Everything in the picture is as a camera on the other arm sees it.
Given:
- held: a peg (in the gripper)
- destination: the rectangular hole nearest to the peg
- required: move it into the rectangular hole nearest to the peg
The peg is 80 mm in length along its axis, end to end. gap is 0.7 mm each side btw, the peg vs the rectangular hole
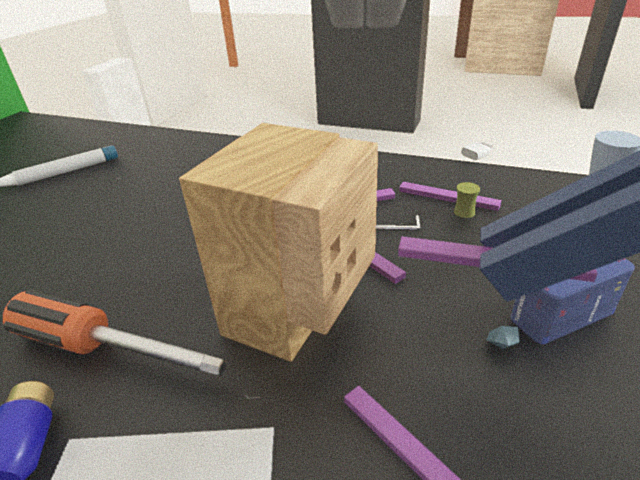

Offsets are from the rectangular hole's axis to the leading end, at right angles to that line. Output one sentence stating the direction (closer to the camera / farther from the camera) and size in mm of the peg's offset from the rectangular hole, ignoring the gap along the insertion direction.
The peg is 2.5 mm farther from the camera.
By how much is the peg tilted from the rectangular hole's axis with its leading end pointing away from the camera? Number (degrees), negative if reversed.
-7
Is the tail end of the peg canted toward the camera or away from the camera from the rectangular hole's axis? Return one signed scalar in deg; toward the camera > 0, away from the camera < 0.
-7
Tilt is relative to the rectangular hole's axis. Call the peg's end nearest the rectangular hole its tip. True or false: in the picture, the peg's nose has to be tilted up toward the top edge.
True
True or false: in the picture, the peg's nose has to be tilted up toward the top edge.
True
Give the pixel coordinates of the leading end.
(400, 246)
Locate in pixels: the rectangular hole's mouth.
(351, 228)
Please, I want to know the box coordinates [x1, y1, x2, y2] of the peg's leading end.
[398, 236, 401, 256]
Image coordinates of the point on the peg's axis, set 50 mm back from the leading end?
(516, 261)
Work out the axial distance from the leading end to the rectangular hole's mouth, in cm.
2.42 cm
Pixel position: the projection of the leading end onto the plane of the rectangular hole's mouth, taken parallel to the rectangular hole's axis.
(351, 234)
